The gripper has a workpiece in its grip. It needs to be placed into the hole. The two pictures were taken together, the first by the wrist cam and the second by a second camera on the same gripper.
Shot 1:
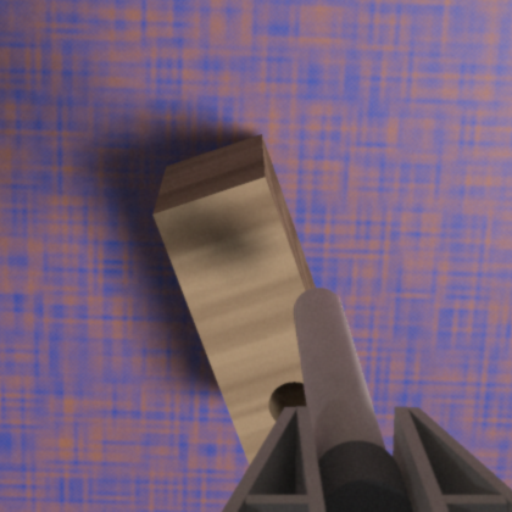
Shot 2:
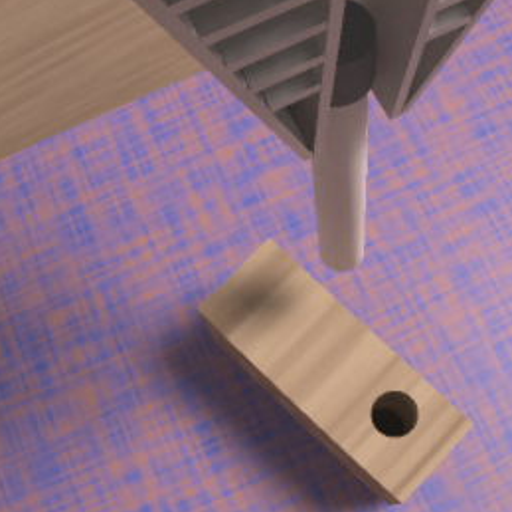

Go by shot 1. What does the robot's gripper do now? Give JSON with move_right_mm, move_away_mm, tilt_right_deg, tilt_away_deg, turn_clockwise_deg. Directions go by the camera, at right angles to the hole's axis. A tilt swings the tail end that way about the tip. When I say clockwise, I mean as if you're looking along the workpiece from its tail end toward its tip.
{"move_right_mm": -7.0, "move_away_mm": 31.7, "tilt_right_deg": -1, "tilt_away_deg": 5, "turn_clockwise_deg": 0}

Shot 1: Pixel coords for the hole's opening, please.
[293, 405]

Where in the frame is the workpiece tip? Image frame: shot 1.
[317, 309]

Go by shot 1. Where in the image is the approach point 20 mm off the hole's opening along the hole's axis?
[298, 454]

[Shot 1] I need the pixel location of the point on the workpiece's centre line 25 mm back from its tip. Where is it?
[328, 359]

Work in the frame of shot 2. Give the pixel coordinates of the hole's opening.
[394, 414]

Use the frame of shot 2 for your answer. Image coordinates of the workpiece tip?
[341, 252]

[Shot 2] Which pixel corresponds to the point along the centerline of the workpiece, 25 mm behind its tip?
[340, 201]

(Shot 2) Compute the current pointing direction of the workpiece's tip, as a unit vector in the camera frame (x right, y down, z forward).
[0.07, 0.44, 0.89]

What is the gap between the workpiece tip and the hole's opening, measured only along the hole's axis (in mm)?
25.5

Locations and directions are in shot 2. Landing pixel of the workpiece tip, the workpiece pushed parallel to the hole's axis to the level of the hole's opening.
[338, 285]

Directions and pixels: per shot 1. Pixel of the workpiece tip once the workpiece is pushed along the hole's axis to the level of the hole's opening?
[309, 261]
